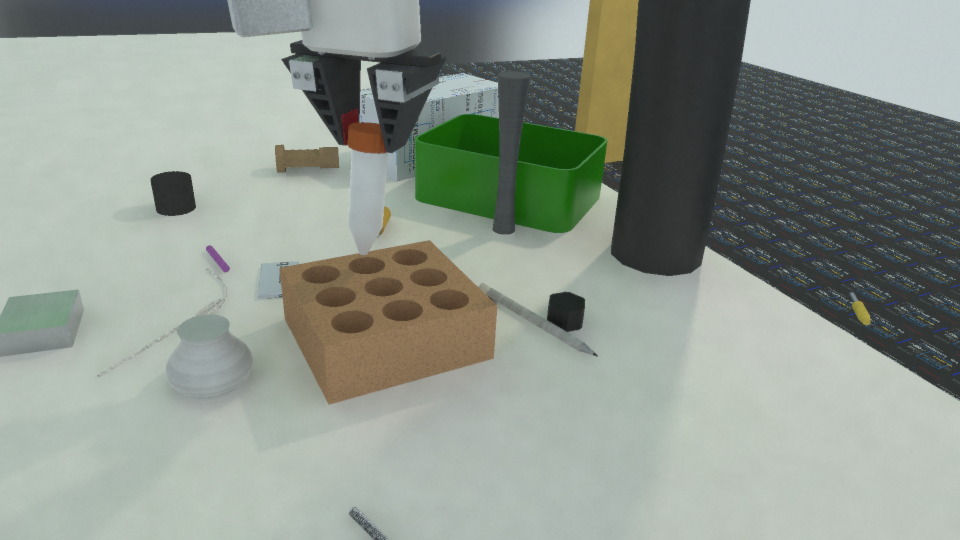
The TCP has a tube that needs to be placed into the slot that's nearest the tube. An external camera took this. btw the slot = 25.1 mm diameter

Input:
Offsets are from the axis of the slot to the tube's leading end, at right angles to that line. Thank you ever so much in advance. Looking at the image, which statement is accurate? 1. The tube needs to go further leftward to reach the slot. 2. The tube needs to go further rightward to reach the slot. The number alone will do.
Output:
2
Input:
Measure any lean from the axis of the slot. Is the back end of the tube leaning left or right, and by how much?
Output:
Right, 5.4°
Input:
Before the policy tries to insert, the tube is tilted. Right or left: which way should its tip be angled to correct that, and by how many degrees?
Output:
Right, 5.4 degrees
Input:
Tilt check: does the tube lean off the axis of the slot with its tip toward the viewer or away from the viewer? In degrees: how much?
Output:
2.4° toward
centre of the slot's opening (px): [366, 265]
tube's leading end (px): [363, 253]
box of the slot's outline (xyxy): [348, 257, 385, 274]
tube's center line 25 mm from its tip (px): [365, 219]
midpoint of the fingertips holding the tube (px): [372, 144]
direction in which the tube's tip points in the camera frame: [-0.13, 0.90, 0.42]
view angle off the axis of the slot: 62.2°
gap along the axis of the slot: 9.1 mm
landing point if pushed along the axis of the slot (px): [363, 265]
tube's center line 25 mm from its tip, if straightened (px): [362, 219]
